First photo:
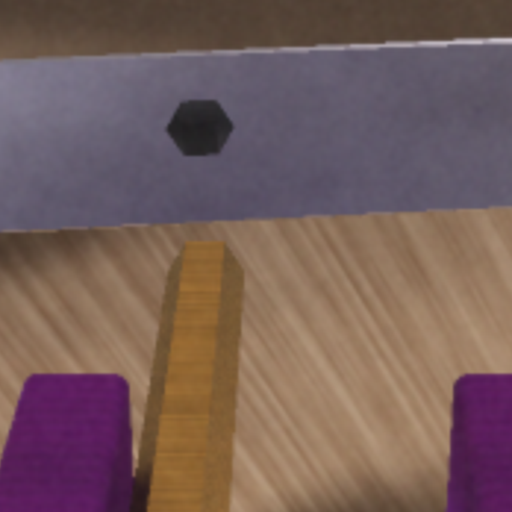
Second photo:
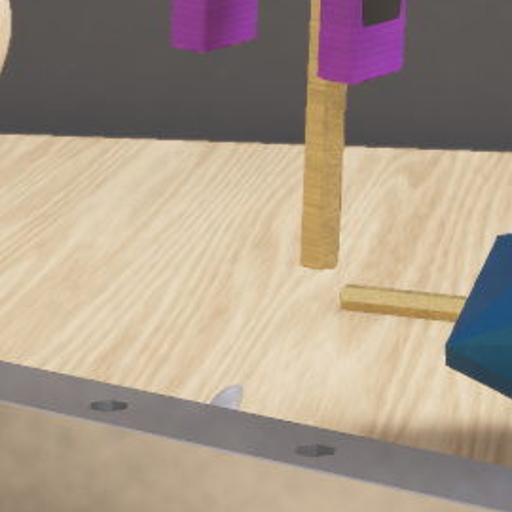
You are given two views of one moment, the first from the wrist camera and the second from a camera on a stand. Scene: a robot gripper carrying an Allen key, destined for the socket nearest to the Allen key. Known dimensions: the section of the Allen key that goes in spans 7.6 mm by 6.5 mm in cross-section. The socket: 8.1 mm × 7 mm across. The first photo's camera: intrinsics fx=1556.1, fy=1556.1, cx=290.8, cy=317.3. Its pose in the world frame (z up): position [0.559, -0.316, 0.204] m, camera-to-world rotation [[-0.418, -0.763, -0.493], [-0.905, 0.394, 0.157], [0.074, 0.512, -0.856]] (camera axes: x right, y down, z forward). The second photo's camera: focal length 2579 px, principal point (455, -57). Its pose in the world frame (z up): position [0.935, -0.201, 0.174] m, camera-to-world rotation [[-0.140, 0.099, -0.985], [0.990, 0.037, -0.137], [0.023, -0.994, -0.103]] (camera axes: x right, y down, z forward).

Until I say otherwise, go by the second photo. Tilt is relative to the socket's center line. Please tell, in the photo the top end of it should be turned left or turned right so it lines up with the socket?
left
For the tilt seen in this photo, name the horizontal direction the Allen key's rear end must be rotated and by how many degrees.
Left, 2°
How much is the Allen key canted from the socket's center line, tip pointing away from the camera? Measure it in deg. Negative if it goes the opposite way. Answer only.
+5
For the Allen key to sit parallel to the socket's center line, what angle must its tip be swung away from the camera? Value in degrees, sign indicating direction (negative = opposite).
-5
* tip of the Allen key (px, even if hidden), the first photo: (206, 269)
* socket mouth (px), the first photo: (200, 128)
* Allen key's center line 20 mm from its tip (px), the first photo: (195, 368)
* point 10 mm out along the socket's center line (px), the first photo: (202, 164)
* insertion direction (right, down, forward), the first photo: [-0.07, -0.51, 0.86]
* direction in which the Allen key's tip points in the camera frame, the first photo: [0.00, -0.46, 0.89]
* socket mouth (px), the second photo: (314, 450)
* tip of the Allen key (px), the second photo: (319, 264)
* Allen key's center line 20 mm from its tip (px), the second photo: (324, 156)
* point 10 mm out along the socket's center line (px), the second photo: (315, 396)
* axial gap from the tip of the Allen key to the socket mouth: 34.1 mm
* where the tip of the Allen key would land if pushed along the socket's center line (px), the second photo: (315, 450)
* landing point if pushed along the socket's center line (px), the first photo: (198, 128)
